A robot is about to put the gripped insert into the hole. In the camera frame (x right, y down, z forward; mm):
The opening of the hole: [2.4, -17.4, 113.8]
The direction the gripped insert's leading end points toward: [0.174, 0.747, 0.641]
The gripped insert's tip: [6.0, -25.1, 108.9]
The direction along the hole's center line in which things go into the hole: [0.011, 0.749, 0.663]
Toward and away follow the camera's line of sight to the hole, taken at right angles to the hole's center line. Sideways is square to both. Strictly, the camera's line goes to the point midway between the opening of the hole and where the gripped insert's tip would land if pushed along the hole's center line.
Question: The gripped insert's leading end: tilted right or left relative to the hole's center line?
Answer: right
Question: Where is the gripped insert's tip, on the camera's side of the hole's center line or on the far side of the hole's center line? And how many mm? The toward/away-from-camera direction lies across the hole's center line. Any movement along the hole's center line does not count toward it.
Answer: 1.5 mm to the far side
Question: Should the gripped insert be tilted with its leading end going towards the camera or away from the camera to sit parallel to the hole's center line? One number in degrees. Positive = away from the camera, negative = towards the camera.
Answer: 1
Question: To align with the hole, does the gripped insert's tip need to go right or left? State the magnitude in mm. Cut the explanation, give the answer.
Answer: 3.6 mm left
